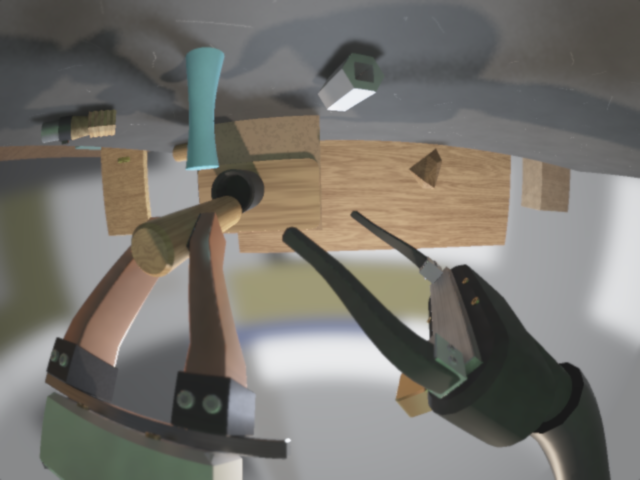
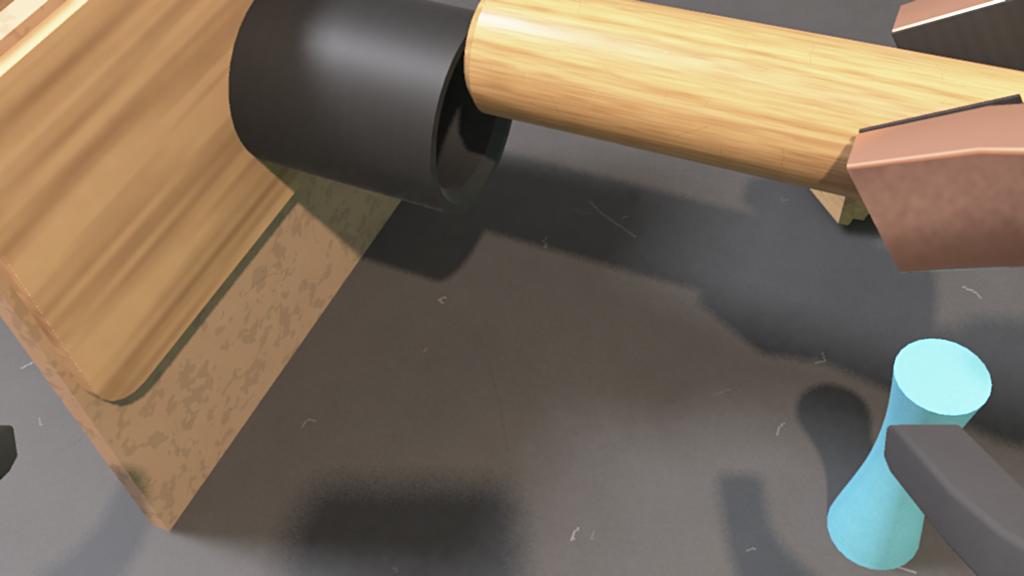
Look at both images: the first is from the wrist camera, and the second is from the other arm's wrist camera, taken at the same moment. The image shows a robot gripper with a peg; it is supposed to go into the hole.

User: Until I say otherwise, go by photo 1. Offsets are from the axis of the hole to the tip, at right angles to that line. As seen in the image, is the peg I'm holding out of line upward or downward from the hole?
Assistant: downward
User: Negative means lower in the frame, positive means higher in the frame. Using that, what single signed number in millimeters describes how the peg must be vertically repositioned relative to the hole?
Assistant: +13 mm
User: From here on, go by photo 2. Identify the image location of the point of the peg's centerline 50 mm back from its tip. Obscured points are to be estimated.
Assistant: (774, 103)
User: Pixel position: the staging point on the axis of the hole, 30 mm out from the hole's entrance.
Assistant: (632, 155)
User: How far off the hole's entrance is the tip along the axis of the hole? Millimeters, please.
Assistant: 2 mm
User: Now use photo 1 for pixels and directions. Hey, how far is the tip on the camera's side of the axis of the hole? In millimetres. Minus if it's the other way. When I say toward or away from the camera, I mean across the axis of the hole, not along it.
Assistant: -7
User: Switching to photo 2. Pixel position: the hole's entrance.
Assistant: (477, 116)
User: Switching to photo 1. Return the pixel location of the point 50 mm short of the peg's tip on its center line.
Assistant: (201, 223)
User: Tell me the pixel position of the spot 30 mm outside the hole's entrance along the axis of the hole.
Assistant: (218, 195)
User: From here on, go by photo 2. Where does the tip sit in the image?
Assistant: (489, 44)
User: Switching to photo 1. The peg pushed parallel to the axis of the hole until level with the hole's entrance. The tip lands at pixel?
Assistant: (228, 210)
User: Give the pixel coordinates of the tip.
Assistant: (228, 210)
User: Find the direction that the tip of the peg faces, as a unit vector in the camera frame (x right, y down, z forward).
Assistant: [-0.03, -0.26, 0.96]
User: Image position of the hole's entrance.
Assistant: (232, 192)
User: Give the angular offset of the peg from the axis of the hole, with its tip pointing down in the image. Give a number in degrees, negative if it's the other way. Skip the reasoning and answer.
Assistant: -1
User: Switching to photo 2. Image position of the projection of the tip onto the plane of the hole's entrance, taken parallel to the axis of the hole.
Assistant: (479, 42)
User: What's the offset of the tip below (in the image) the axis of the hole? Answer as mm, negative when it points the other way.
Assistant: -13
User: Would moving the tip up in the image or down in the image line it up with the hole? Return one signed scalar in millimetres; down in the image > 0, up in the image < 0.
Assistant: 13
